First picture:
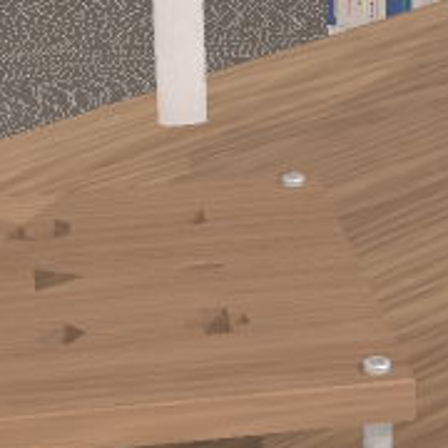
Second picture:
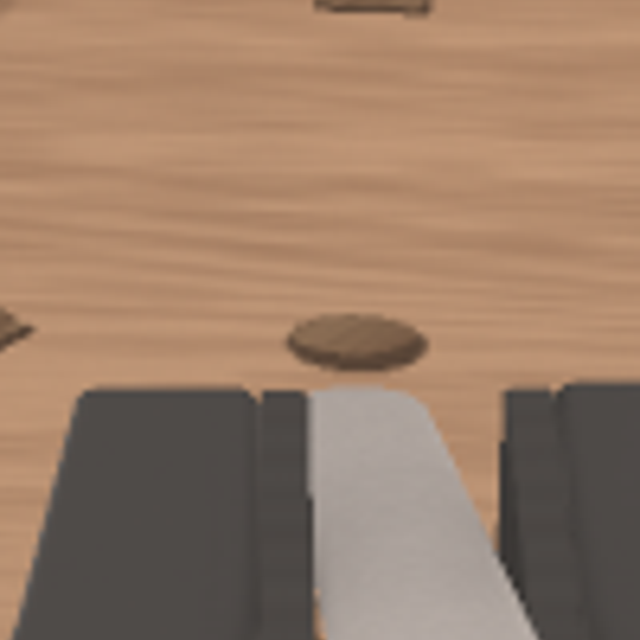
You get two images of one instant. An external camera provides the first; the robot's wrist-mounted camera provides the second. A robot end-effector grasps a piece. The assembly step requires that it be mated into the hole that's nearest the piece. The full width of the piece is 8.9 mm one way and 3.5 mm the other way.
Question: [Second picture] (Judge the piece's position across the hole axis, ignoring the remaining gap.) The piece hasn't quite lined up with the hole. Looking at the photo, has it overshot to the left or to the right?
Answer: It has overshot to the left.
